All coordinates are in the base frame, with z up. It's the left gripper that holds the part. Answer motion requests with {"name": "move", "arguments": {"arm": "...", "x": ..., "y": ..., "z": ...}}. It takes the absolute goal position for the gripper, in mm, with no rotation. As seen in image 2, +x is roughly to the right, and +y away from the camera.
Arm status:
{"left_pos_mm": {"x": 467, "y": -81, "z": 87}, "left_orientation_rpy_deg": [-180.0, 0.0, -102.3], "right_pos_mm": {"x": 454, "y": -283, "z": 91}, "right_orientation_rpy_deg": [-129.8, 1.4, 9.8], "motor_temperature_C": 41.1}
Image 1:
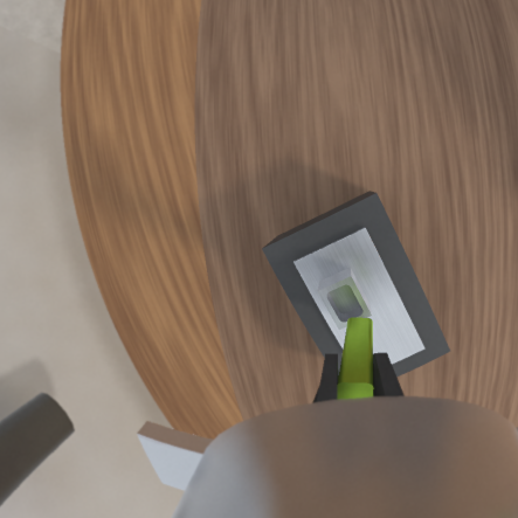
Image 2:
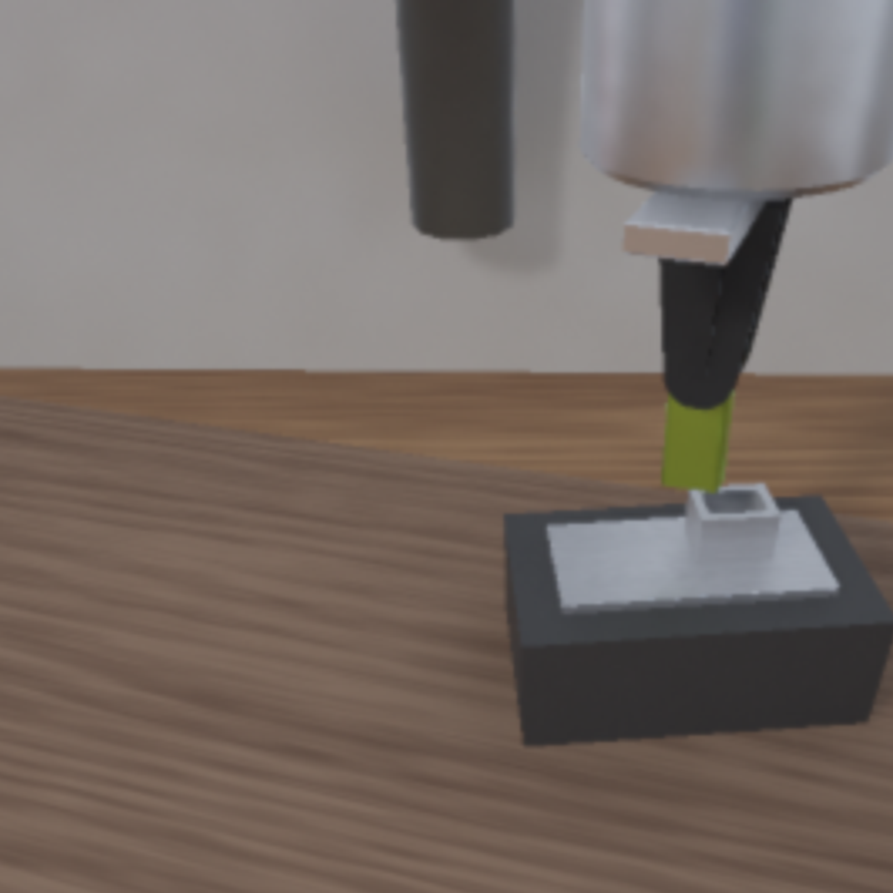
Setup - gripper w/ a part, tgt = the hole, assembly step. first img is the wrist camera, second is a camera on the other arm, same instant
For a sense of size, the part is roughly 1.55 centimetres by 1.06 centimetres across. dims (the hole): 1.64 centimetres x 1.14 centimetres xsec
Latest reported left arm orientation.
[-180.0, 0.0, -102.3]

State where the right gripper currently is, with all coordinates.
{"x": 454, "y": -283, "z": 91}
